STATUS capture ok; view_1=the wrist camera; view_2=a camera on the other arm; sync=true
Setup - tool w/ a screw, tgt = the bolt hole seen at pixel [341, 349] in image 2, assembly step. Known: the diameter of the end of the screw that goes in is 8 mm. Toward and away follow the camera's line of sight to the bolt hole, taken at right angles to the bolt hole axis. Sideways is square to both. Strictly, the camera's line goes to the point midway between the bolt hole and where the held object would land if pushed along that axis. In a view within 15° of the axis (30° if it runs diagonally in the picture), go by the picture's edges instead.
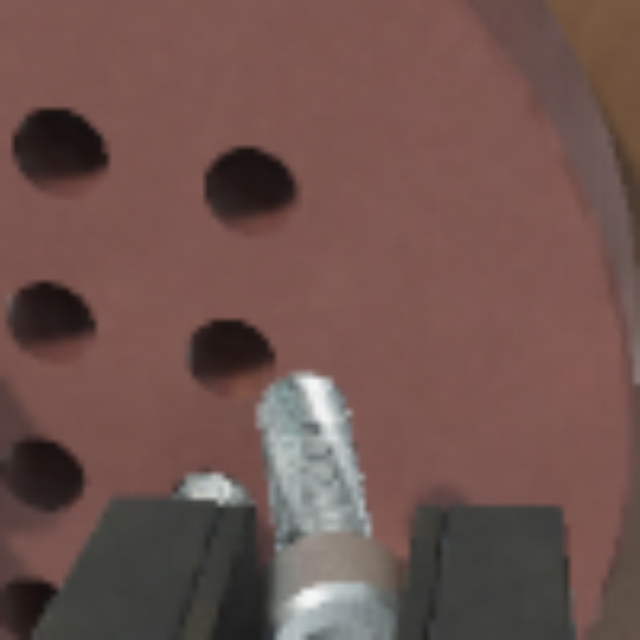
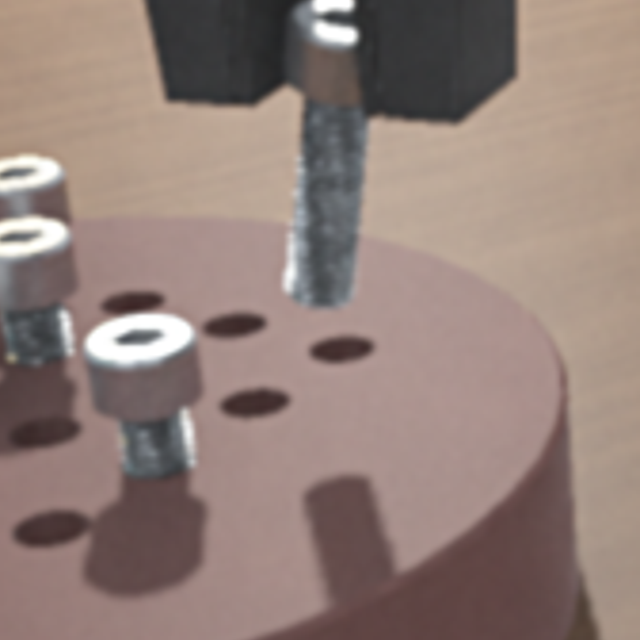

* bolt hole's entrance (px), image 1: [250, 192]
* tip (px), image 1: [302, 409]
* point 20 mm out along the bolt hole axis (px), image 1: [211, 290]
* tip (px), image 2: [320, 294]
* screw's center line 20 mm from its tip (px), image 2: [334, 141]
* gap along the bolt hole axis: 14.0 mm
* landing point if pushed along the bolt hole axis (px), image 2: [332, 402]
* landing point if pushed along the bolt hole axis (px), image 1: [323, 337]

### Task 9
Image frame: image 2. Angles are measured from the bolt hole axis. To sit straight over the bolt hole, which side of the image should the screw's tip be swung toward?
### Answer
Right

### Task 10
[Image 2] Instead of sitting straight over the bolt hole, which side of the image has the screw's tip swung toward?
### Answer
Left

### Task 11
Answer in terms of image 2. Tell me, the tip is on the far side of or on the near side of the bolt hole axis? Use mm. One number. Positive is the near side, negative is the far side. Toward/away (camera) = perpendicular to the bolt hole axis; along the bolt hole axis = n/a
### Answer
15.5

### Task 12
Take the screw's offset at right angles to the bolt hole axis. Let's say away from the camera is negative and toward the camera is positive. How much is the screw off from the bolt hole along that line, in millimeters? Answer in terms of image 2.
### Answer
+15.5 mm

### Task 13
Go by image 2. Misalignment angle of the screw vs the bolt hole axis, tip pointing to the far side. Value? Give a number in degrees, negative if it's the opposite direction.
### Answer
9

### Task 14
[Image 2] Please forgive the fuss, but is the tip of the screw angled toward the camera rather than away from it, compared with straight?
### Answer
No

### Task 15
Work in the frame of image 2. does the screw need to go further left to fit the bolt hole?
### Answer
no

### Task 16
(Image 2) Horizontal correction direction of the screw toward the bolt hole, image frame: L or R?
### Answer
R
